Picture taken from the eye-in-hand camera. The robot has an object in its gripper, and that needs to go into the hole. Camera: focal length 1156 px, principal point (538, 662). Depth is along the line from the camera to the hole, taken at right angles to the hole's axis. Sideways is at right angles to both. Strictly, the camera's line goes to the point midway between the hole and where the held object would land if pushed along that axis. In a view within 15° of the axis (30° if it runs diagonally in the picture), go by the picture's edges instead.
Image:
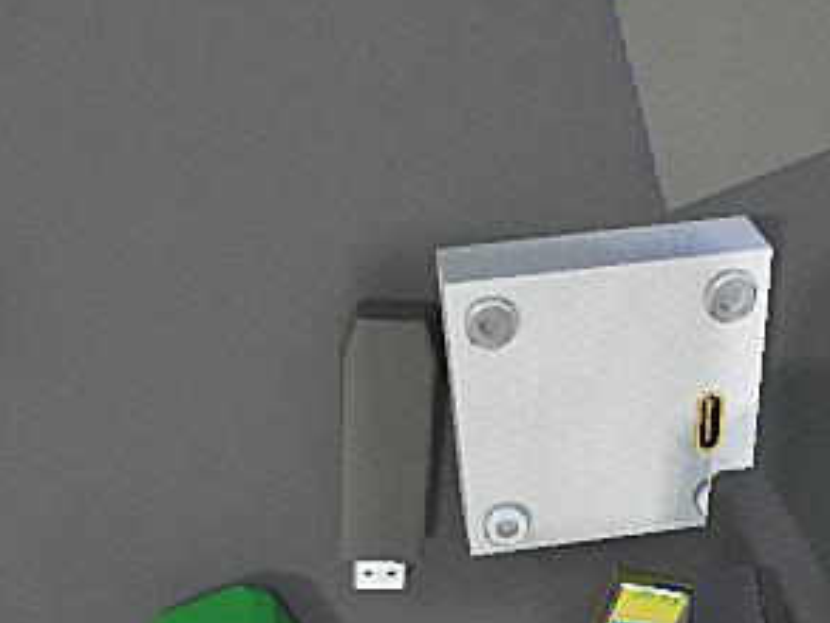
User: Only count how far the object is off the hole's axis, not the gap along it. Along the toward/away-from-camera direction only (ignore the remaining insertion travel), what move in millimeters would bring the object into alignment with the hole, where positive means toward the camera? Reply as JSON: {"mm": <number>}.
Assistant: {"mm": 3.2}
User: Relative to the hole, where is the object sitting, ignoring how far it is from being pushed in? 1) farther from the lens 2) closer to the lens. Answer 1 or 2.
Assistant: 1
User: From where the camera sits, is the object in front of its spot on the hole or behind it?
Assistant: behind
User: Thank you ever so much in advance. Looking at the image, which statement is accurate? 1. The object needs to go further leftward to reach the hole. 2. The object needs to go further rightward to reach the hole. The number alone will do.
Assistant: 2
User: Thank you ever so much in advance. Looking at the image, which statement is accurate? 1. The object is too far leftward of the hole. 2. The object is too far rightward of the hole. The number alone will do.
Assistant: 1
